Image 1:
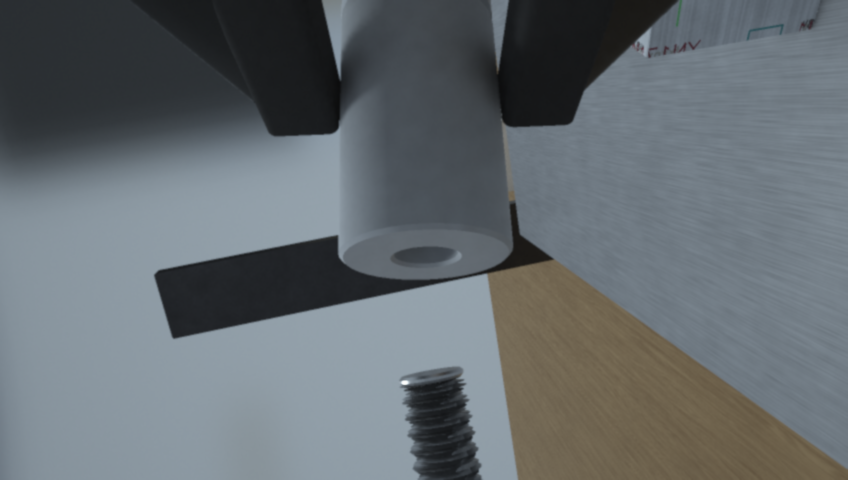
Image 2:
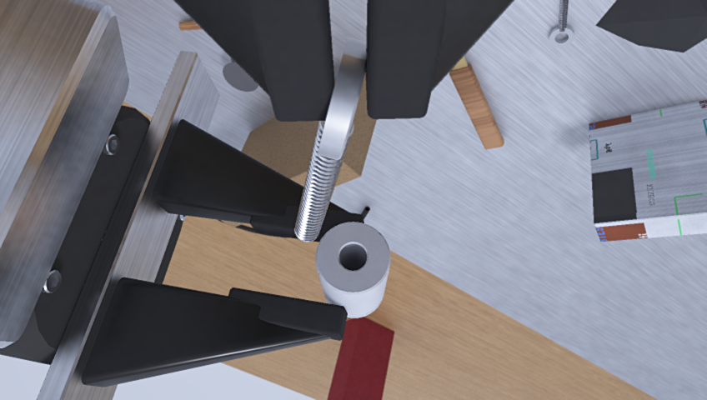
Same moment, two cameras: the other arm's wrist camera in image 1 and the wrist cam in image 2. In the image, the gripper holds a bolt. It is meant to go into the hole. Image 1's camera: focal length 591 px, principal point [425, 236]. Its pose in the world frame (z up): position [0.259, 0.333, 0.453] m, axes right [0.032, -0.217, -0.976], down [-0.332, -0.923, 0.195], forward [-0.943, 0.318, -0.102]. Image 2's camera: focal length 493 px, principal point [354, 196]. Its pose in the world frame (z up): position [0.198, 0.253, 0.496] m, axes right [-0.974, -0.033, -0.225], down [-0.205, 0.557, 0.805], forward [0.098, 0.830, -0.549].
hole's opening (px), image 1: [425, 257]
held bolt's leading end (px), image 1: [430, 372]
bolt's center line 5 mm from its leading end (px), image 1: [442, 441]
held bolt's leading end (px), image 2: [306, 231]
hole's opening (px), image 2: [353, 256]
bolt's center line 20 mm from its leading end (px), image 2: [321, 179]
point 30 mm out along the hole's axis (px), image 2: [351, 202]
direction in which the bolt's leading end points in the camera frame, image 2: [-0.20, 0.48, 0.85]
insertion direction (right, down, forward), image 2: [0.01, 0.40, 0.92]
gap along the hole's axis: 11.6 mm
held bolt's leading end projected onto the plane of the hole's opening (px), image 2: [311, 249]
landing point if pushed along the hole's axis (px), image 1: [424, 223]

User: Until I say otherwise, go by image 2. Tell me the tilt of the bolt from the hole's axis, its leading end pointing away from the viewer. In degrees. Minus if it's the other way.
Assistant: -4

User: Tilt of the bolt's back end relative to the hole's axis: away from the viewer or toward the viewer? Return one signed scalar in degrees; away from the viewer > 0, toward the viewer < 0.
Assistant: 4

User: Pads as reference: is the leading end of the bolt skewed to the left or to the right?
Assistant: left

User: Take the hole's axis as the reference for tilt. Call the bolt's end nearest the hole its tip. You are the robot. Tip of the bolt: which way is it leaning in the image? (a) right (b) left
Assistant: b

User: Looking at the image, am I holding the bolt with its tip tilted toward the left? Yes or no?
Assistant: Yes

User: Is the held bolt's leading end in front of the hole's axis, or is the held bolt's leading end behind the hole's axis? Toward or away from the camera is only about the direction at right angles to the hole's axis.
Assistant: behind

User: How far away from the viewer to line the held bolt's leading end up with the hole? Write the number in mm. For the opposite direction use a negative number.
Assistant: -3.2
